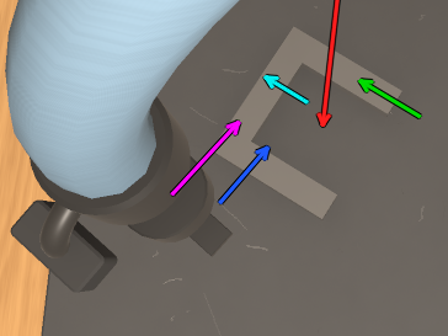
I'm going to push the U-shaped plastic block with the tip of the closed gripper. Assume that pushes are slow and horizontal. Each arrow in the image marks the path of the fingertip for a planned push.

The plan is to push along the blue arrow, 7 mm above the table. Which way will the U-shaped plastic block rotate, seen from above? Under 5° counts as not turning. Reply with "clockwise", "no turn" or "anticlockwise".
no turn
